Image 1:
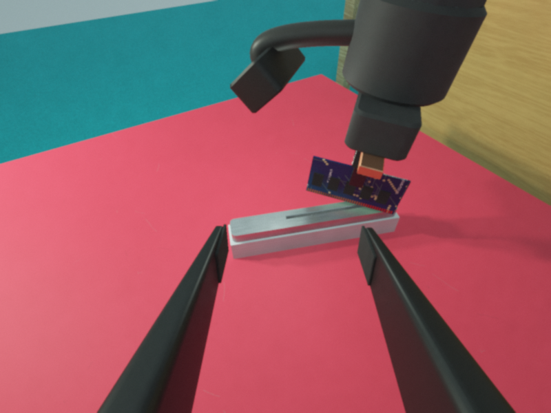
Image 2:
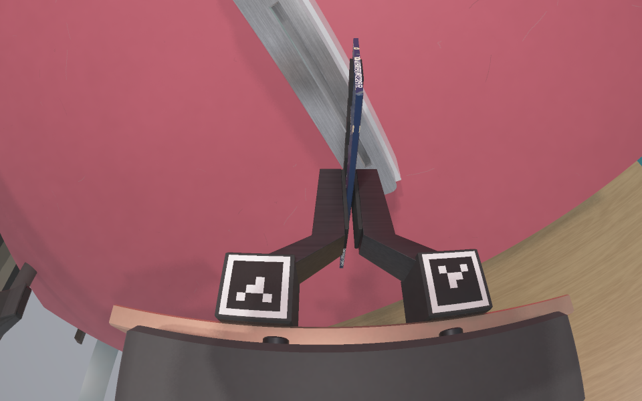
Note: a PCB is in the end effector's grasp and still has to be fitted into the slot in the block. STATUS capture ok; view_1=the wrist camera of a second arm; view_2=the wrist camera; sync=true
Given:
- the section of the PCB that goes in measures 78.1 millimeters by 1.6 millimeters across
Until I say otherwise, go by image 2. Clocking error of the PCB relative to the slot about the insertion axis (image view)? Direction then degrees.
CW 29 deg
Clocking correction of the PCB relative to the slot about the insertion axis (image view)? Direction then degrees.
CCW 29 deg
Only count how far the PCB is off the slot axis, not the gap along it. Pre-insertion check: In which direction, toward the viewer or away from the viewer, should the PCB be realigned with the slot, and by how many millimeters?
Toward the viewer, 14.3 mm
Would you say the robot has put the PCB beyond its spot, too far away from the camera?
Yes
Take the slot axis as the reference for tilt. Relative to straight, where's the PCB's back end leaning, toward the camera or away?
It's leaning away from the camera.
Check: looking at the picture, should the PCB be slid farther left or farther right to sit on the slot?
Farther left
